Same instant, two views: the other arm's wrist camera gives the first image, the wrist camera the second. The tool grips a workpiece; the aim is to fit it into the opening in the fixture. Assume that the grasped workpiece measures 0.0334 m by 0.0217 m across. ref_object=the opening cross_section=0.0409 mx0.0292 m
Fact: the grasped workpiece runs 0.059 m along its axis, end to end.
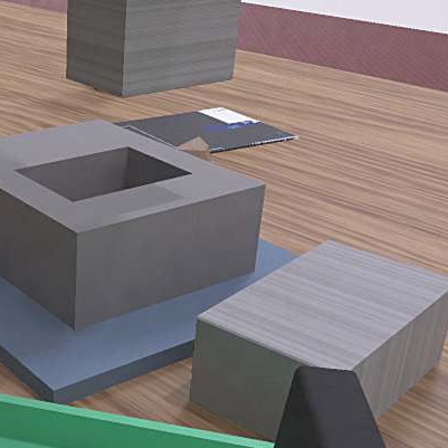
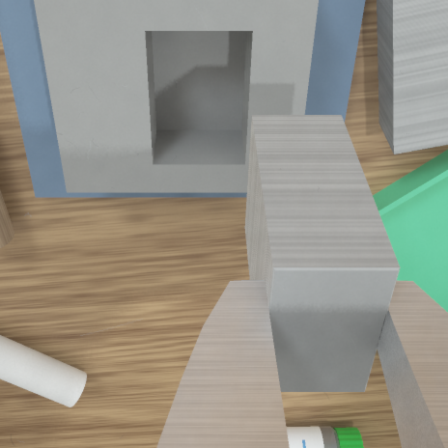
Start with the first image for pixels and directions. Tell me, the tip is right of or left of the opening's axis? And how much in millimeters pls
Right, 11 mm

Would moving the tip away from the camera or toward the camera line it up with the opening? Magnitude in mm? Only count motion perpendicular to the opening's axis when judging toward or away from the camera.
Away, 22 mm

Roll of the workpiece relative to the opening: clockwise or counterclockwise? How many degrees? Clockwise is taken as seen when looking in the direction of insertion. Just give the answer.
0 degrees
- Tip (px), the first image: (149, 79)
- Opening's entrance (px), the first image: (102, 171)
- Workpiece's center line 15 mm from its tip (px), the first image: (153, 14)
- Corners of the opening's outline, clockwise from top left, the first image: (13, 170), (128, 146), (193, 173), (72, 202)
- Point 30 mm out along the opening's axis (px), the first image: (107, 63)
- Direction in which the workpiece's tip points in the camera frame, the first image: [-0.01, 0.90, 0.44]
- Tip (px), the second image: (289, 174)
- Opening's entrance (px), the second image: (198, 102)
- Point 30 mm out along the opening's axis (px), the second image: (198, 153)
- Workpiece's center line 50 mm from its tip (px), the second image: (317, 306)
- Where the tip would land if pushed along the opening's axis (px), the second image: (278, 119)
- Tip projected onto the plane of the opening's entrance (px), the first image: (141, 201)

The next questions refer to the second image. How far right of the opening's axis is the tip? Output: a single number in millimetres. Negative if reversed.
23

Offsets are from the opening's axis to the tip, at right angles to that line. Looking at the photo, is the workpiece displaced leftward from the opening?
No
